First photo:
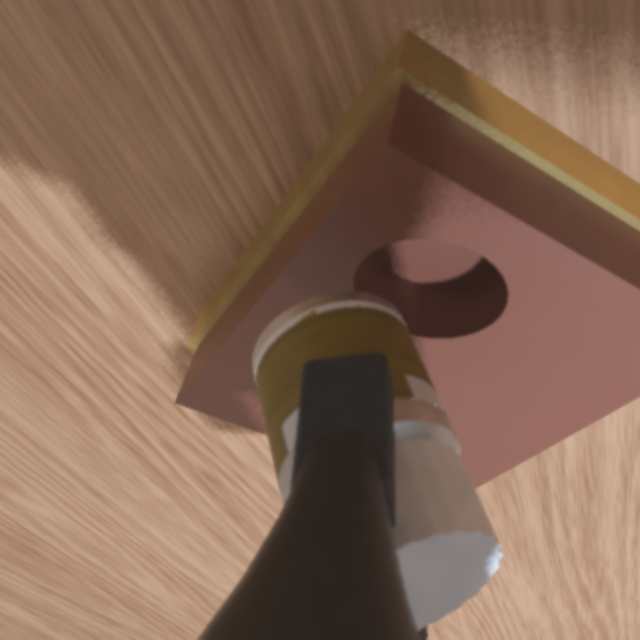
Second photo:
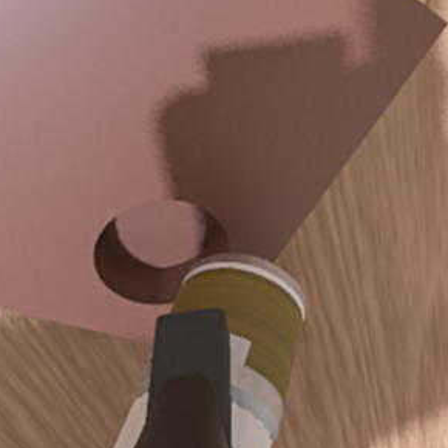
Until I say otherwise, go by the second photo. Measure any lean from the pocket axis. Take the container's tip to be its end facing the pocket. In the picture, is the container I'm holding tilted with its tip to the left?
No
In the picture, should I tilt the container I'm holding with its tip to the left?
Yes
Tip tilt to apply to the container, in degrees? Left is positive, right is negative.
+26.1°
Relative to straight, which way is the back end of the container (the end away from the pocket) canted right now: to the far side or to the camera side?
Far side
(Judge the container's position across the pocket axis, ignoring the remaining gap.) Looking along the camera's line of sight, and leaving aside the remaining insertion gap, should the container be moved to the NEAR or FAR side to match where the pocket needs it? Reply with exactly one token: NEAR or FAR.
NEAR
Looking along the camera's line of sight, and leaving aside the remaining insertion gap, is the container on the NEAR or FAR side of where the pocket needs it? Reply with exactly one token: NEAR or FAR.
FAR
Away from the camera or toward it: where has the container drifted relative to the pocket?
Away from it
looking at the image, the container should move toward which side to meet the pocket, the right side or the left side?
the left side
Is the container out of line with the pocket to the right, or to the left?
right
